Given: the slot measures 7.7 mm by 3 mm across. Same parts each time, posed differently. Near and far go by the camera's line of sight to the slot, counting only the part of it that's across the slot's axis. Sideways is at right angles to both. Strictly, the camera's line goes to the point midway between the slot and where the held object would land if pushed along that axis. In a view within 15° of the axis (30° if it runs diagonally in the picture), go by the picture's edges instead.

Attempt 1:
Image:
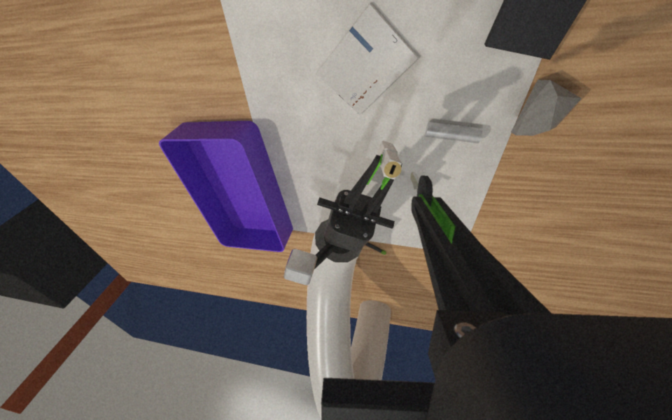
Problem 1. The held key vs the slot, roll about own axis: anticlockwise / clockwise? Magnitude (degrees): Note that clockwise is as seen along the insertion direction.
17° anticlockwise

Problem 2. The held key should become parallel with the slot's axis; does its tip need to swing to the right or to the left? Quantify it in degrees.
1° left

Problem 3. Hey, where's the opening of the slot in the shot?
(392, 169)

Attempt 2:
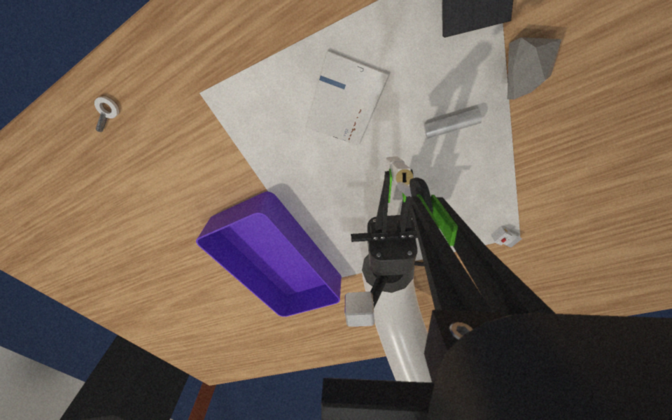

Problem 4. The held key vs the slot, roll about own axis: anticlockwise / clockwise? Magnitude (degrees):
9° anticlockwise

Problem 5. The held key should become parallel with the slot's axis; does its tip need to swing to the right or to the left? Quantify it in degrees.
7° right

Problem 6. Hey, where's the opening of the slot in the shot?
(404, 177)

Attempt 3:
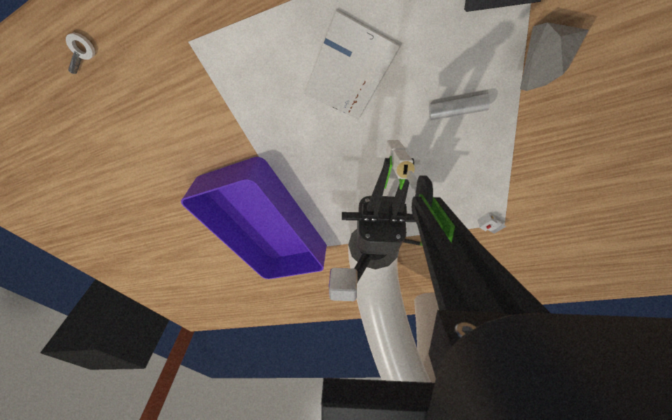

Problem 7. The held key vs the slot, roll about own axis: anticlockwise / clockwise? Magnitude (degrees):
0°

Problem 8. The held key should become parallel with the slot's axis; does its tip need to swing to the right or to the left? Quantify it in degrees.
0°

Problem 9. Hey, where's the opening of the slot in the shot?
(405, 169)

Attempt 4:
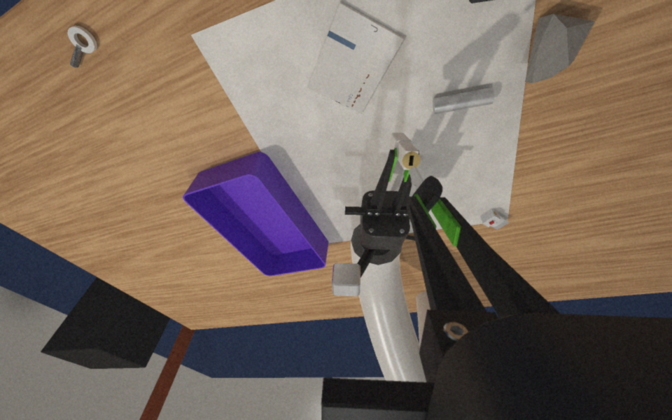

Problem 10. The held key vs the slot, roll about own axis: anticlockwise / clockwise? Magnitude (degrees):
28° clockwise

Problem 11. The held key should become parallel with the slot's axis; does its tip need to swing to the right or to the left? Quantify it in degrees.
1° left

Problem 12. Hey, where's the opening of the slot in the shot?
(411, 160)
